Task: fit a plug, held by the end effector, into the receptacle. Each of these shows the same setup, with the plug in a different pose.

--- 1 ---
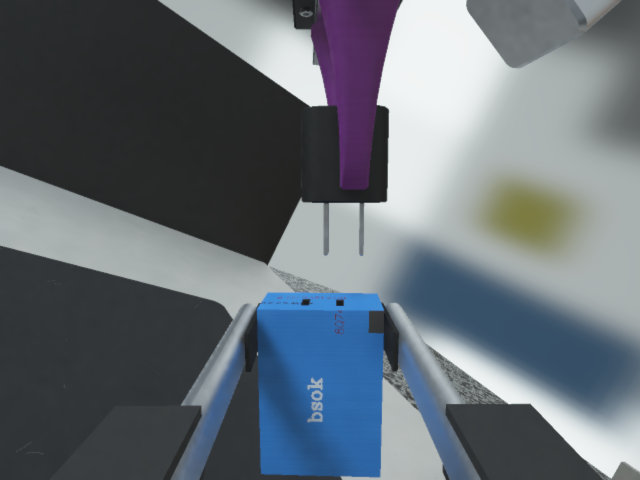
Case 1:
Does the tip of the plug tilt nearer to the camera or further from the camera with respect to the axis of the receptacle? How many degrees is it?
nearer, 1.2 degrees

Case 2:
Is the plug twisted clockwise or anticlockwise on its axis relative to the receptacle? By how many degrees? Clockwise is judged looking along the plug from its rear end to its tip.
clockwise, 2.3 degrees

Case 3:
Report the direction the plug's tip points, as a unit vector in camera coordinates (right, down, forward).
[0.00, 0.99, 0.12]

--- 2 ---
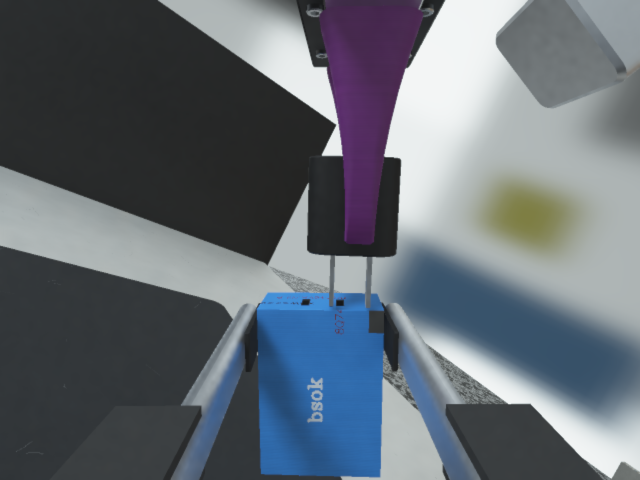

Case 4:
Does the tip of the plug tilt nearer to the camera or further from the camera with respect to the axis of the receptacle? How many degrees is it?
nearer, 0.1 degrees

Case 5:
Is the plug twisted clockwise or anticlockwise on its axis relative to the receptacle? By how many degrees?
clockwise, 1.3 degrees

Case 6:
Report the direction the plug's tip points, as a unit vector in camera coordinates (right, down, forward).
[-0.03, 0.99, 0.14]

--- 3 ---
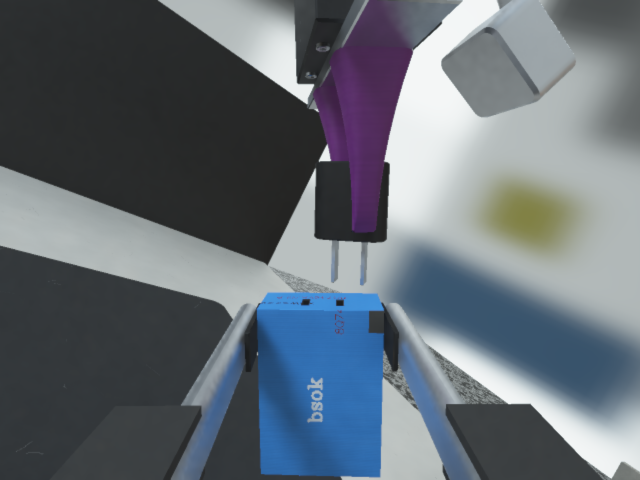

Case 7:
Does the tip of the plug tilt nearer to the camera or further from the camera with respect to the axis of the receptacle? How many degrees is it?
nearer, 0.6 degrees

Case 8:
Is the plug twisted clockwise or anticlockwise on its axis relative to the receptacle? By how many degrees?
clockwise, 15.0 degrees

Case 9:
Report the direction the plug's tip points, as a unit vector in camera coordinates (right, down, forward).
[-0.02, 0.99, 0.13]
